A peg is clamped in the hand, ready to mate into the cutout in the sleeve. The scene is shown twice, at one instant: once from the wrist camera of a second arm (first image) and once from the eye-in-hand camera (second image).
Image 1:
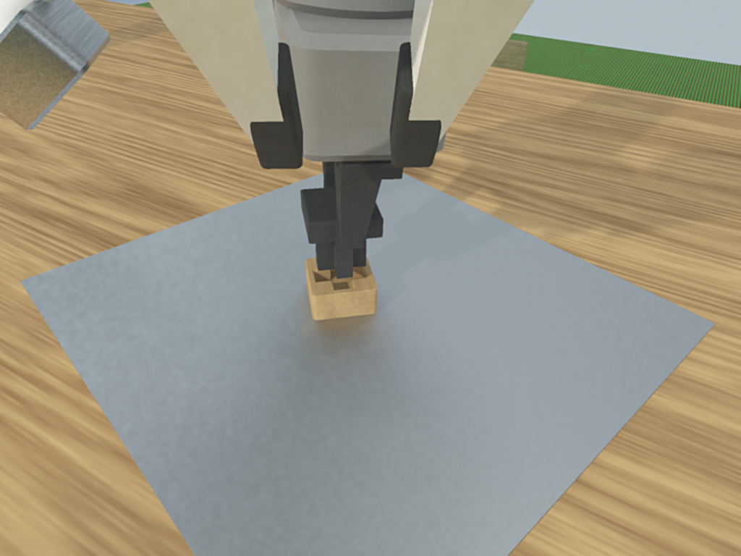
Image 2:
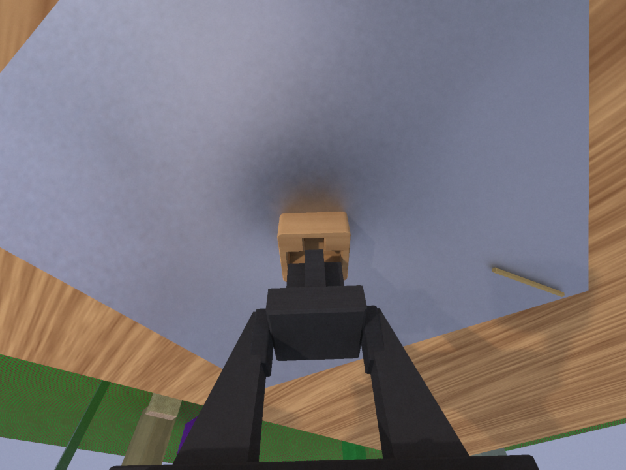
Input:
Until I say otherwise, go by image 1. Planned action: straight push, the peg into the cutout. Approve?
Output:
Yes. It's lined up and straight, so slide it straight in.
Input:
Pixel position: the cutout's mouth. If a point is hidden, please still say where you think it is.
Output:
(340, 273)
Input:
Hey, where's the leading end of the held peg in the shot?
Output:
(341, 264)
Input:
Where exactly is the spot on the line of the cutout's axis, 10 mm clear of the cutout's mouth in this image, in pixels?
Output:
(340, 256)
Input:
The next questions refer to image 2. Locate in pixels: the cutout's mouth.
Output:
(314, 259)
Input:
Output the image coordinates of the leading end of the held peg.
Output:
(314, 268)
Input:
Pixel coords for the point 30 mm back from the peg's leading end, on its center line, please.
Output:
(316, 327)
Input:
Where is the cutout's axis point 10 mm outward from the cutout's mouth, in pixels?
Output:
(315, 275)
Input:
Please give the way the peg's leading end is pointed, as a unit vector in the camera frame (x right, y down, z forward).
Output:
[-0.02, -0.64, 0.77]
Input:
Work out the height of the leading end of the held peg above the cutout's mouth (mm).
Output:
5.7 mm
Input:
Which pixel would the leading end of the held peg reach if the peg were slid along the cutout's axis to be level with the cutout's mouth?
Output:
(314, 259)
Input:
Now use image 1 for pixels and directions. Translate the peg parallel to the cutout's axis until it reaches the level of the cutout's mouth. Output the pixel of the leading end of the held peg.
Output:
(341, 273)
